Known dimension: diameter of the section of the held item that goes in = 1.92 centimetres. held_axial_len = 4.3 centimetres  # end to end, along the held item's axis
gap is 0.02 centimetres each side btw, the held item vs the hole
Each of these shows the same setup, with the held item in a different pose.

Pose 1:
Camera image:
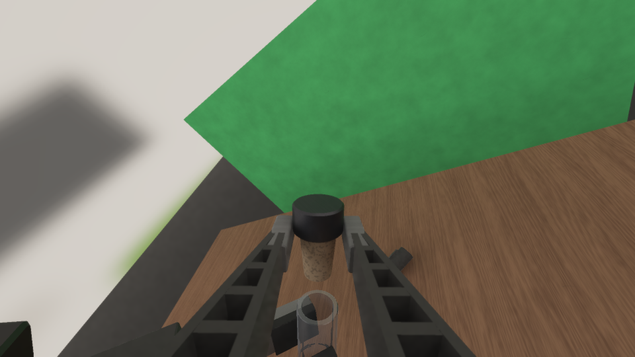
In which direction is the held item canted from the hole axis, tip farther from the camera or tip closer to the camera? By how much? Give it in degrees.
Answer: 0°
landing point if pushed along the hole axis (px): x=317, y=305
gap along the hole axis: 25 mm

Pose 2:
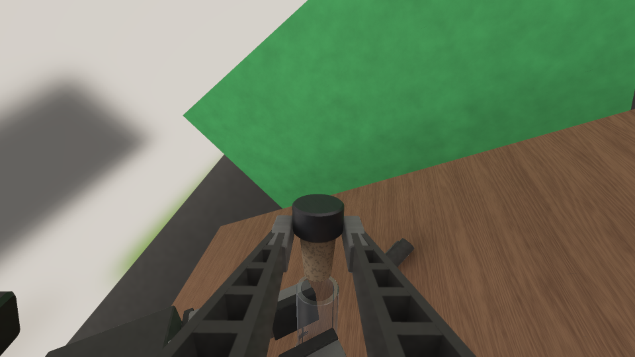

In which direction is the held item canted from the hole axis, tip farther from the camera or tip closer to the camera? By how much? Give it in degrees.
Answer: 0°
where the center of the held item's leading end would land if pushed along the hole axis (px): x=317, y=287
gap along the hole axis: 11 mm

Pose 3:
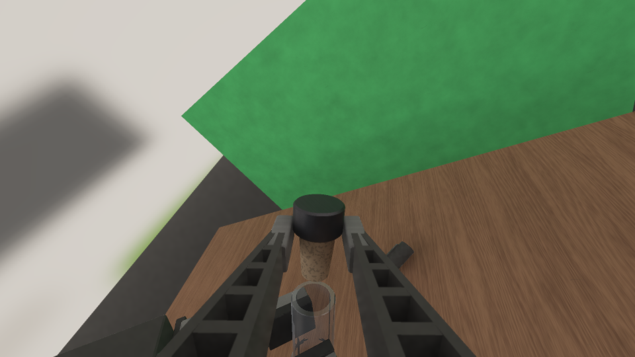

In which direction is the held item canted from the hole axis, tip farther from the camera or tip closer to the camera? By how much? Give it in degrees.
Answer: 0°
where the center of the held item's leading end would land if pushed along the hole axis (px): x=315, y=289
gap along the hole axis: 13 mm

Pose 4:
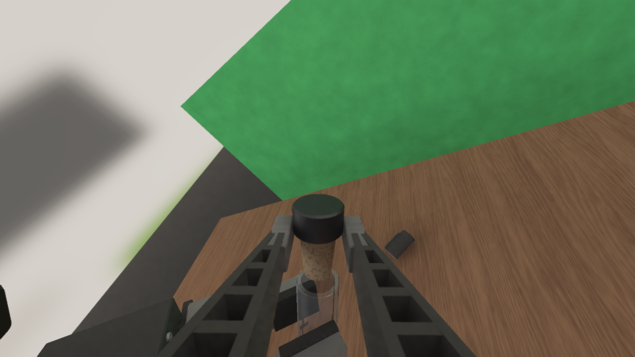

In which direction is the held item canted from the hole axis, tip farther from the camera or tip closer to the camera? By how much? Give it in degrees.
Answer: 1° farther
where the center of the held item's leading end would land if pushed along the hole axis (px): x=317, y=276
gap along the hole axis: 5 mm

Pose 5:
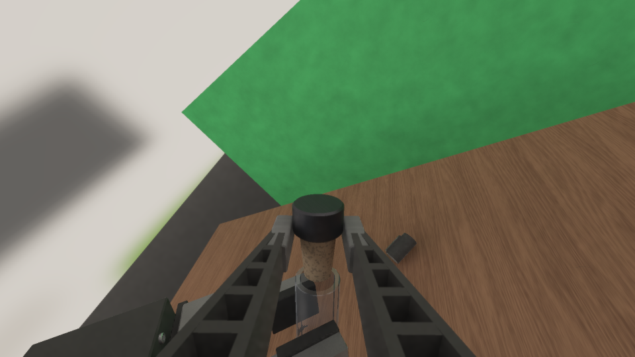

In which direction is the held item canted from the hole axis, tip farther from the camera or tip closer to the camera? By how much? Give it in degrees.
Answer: 0°
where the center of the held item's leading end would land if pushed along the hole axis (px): x=317, y=272
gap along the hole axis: 1 mm

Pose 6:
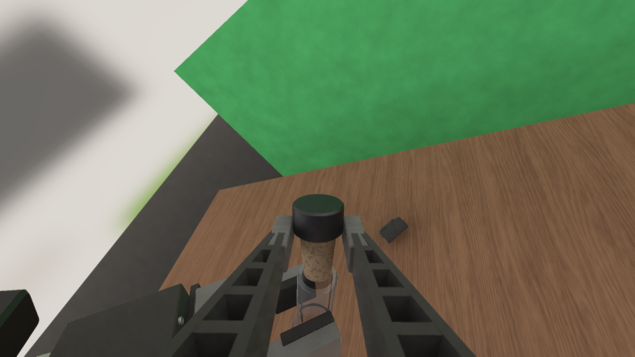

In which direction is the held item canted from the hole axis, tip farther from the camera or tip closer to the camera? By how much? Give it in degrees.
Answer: 10° closer
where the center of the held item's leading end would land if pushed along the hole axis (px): x=316, y=284
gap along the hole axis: 11 mm

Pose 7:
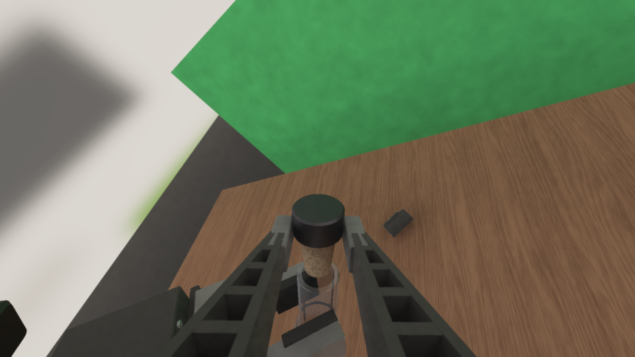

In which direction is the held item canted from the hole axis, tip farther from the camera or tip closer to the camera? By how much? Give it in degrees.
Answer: 0°
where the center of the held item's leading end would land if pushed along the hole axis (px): x=317, y=270
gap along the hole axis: 4 mm

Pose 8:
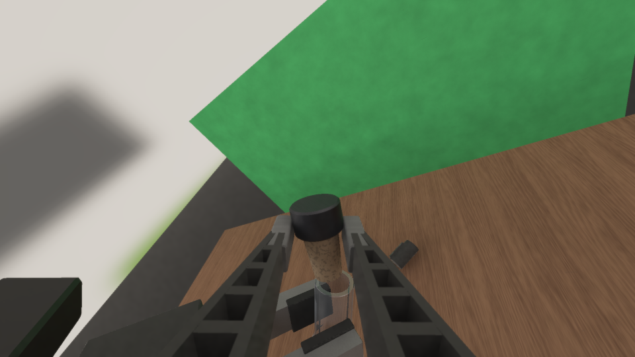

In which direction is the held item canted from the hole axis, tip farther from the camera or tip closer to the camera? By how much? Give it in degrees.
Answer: 1° closer
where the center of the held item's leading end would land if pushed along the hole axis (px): x=327, y=296
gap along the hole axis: 17 mm
